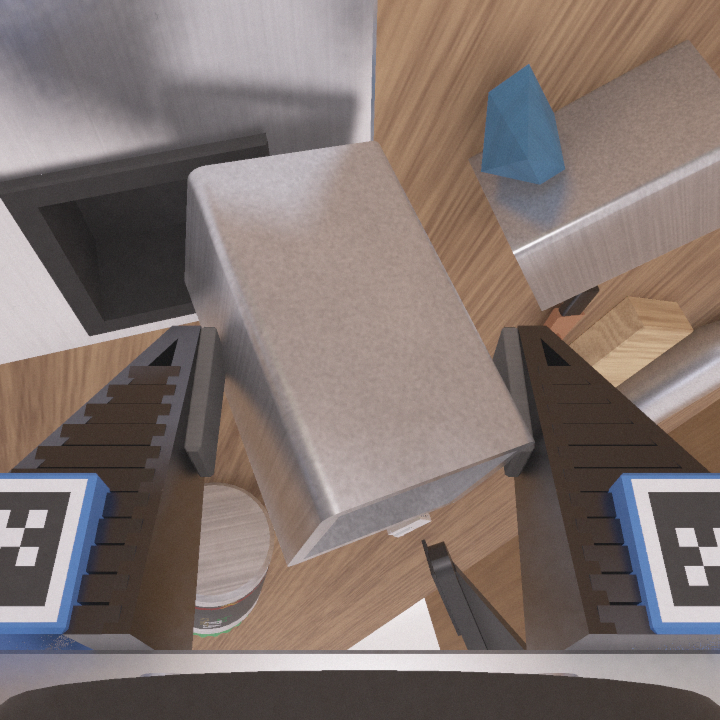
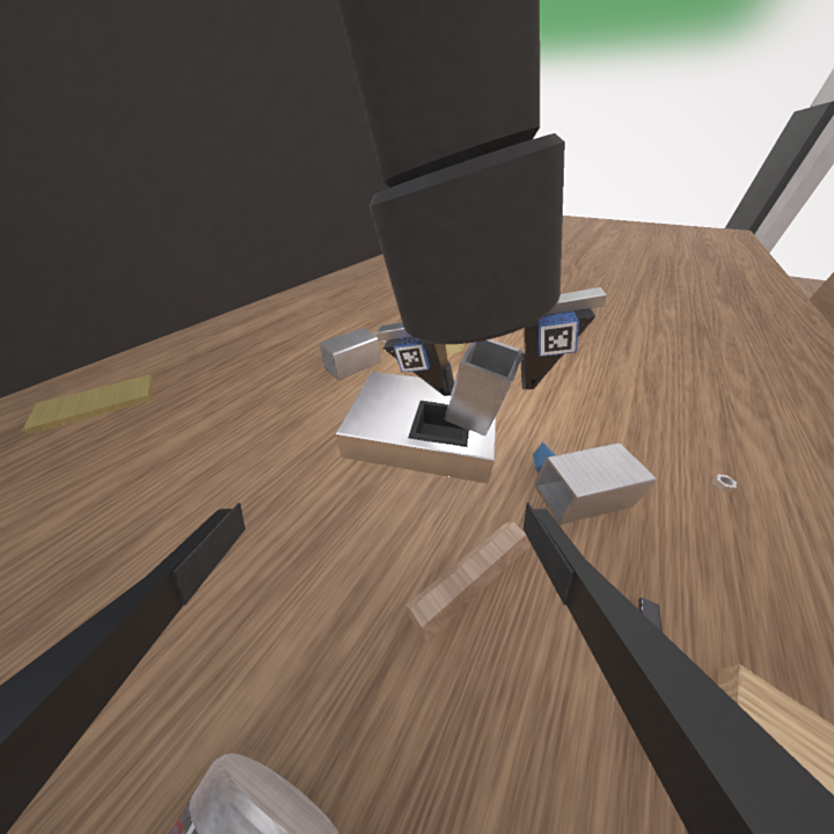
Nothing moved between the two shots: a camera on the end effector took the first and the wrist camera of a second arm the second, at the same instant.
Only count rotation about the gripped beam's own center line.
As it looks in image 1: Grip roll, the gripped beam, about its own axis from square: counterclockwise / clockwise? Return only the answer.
clockwise
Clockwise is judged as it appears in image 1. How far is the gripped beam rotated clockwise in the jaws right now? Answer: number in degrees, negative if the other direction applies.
15
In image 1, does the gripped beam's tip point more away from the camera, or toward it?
away
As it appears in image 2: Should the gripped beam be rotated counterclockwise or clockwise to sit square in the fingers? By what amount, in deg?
15 degrees counterclockwise
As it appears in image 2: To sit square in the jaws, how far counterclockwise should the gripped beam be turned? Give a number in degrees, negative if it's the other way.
15
